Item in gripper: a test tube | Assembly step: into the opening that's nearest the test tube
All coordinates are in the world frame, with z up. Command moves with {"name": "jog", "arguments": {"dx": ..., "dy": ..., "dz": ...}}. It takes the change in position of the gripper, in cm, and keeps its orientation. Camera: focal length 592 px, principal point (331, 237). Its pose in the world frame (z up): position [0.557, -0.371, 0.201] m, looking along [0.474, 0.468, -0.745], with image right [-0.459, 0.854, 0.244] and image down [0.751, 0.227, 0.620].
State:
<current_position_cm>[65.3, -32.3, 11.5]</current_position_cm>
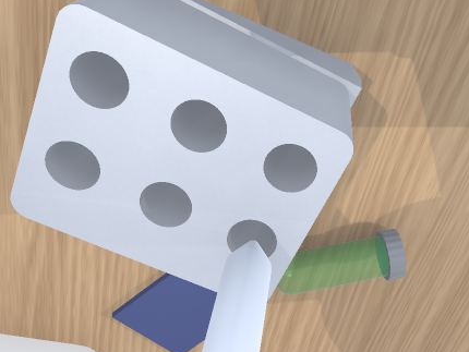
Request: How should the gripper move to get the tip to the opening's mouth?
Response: {"name": "jog", "arguments": {"dx": 0.0, "dy": 0.0, "dz": -0.1}}

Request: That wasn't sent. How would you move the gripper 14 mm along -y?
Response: {"name": "jog", "arguments": {"dx": 0.0, "dy": -1.4, "dz": 0.0}}
